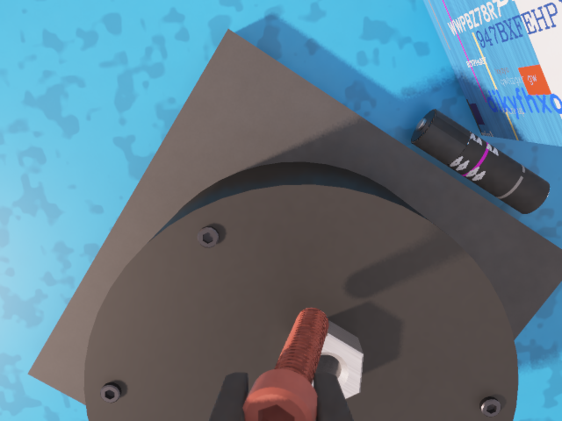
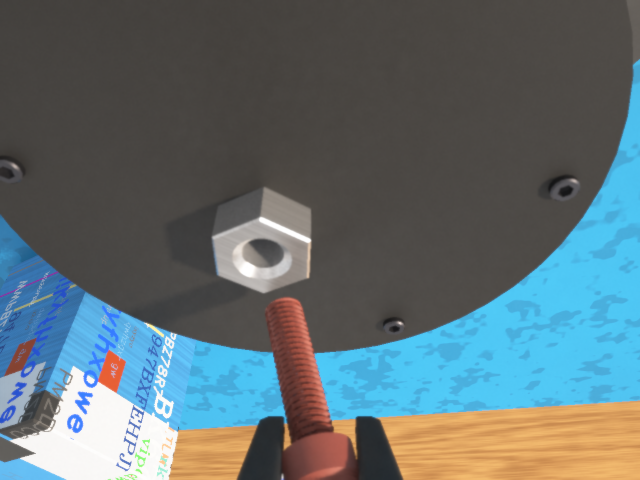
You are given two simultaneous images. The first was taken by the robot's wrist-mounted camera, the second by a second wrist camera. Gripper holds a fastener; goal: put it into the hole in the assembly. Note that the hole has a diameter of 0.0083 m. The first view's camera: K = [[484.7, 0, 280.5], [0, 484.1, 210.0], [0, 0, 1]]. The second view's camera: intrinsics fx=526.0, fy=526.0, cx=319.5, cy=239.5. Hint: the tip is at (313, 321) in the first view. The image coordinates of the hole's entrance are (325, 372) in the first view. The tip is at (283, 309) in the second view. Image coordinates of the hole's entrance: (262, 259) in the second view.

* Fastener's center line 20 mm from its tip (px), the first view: (296, 365)
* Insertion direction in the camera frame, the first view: [0.00, -0.21, 0.98]
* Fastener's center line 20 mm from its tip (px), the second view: (302, 392)
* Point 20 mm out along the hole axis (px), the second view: (252, 347)
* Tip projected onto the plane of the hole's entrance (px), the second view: (283, 305)
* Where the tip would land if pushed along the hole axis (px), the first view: (312, 320)
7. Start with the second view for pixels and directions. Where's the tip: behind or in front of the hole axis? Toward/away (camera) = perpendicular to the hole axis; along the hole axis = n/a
Behind
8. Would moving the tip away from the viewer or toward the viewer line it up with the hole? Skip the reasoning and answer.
Toward
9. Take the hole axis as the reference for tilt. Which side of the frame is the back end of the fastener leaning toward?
Right
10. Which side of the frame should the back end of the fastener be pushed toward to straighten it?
Left
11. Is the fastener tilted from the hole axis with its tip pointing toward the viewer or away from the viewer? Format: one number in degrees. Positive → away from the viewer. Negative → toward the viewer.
3
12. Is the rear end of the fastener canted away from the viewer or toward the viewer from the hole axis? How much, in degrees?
3° toward
